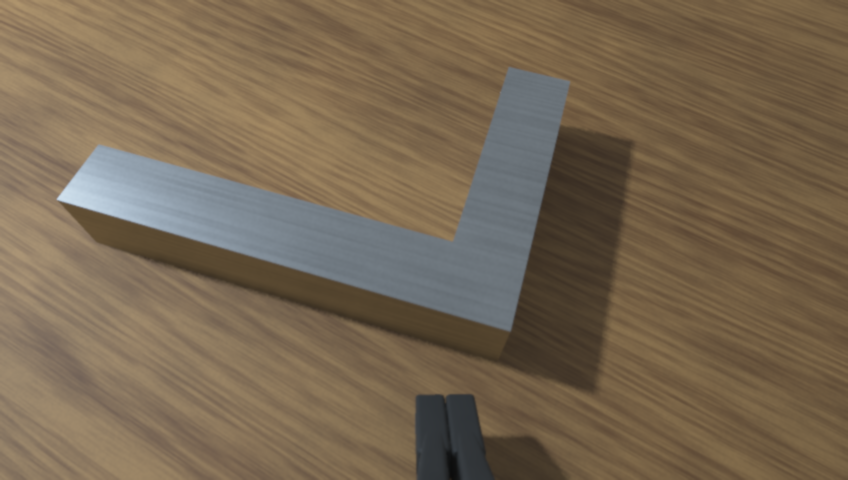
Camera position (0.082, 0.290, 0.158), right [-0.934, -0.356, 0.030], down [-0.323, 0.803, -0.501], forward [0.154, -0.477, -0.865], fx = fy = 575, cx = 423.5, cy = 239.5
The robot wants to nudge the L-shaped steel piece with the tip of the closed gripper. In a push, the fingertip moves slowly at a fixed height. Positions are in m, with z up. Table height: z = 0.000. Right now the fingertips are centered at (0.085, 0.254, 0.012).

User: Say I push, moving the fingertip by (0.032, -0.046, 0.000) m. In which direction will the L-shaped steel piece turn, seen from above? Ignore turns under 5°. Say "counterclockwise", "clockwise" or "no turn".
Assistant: counterclockwise
